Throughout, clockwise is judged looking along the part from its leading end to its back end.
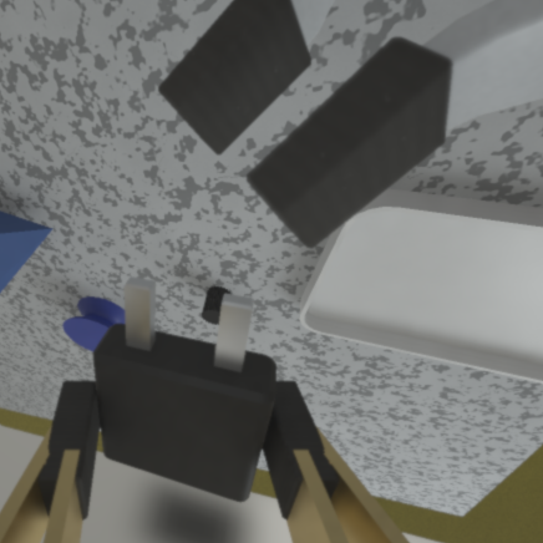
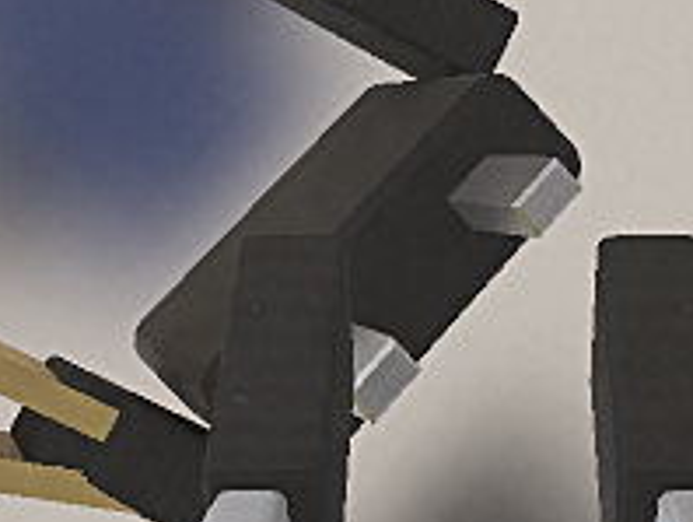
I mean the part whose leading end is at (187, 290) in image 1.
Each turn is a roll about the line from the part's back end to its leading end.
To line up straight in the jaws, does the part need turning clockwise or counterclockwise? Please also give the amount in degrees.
18 deg counterclockwise
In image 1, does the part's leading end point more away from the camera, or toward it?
toward
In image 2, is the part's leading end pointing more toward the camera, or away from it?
toward
